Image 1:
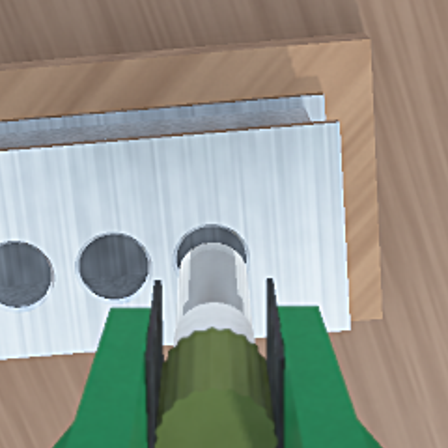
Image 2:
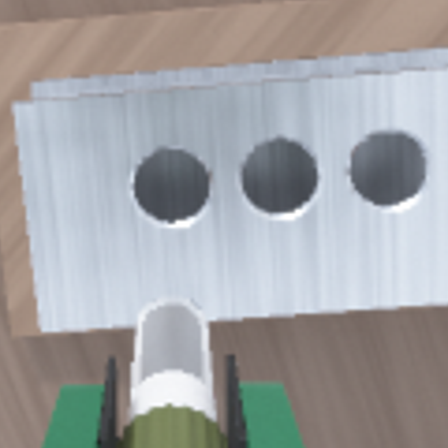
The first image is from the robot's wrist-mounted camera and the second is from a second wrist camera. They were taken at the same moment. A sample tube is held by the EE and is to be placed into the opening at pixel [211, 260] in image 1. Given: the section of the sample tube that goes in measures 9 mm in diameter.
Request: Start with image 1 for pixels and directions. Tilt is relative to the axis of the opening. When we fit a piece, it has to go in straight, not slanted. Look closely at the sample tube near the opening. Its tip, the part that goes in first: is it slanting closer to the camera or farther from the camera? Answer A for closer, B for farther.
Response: B

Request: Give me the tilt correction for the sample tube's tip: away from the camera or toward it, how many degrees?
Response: Toward the camera, 2.3°

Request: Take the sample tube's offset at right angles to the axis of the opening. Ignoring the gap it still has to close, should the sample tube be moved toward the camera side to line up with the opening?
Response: No

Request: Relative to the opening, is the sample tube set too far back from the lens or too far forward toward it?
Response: Too far forward toward the lens, 10.3 mm.
